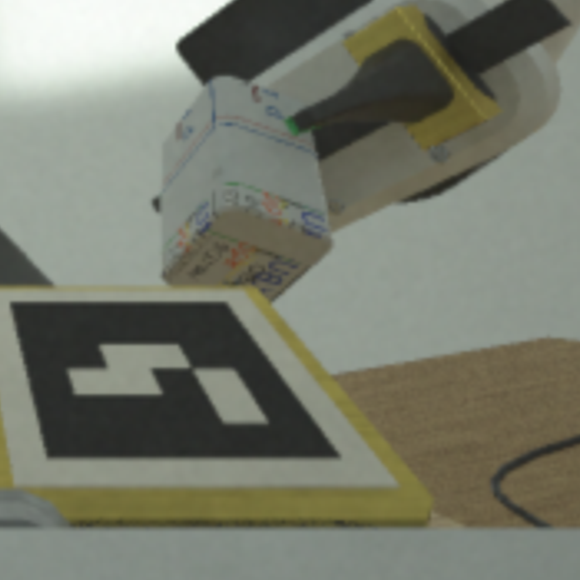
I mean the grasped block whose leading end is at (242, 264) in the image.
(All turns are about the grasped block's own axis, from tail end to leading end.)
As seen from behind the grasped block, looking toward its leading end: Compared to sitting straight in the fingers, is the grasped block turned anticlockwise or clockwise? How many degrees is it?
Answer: clockwise, 18.7 deg

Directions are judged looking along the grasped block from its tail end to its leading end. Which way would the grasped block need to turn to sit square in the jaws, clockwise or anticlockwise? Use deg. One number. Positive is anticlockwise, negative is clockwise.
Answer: +18.7
